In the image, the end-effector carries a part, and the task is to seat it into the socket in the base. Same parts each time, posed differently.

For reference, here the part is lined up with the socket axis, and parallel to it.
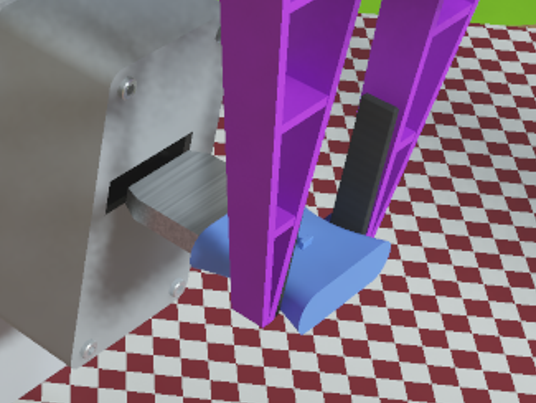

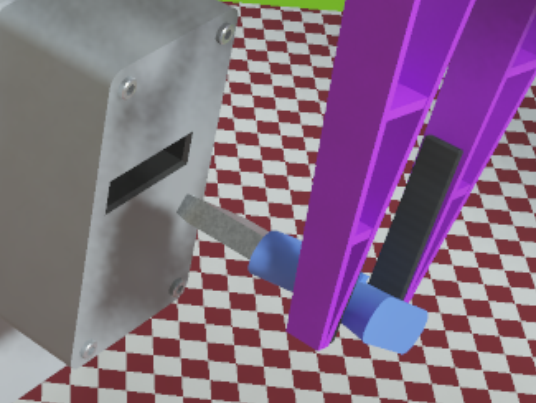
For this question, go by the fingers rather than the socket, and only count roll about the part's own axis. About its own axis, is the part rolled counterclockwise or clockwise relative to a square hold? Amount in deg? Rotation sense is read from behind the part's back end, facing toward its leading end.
25 degrees clockwise

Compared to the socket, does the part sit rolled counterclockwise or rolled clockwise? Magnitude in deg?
37 degrees clockwise

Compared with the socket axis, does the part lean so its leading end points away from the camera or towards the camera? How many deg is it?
0 degrees

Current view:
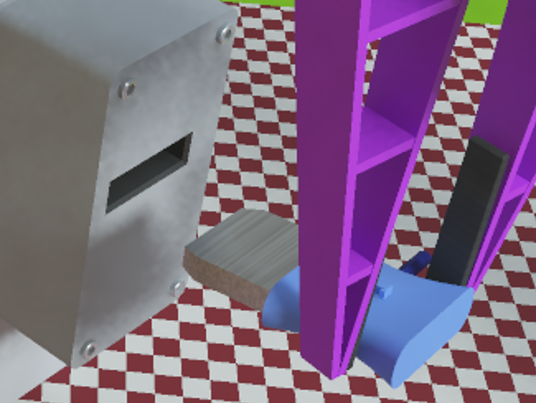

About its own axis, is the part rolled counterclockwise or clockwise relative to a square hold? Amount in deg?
4 degrees clockwise

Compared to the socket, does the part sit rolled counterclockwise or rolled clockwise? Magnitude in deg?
5 degrees clockwise

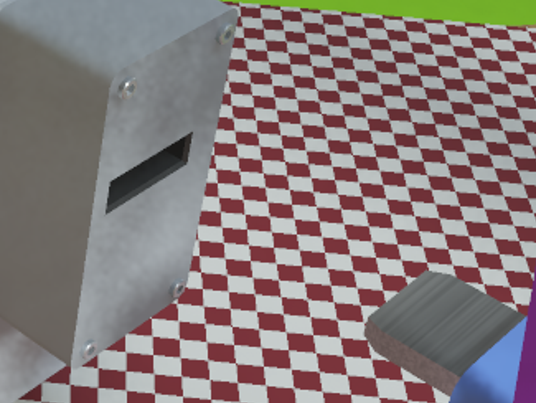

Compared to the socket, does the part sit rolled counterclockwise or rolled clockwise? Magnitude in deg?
0 degrees

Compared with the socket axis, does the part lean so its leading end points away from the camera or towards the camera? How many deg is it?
0 degrees

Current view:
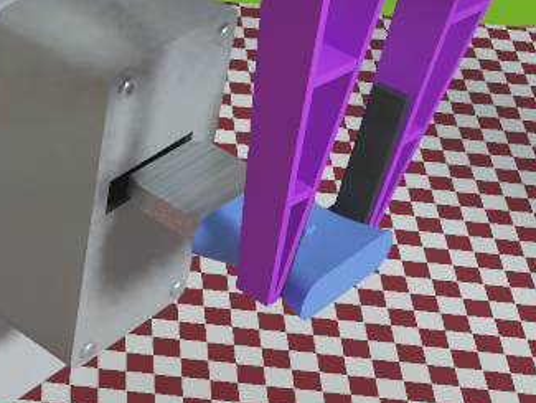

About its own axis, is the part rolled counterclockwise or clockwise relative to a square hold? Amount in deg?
6 degrees counterclockwise

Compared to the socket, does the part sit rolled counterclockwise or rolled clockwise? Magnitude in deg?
2 degrees clockwise

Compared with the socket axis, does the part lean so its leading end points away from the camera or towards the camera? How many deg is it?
0 degrees
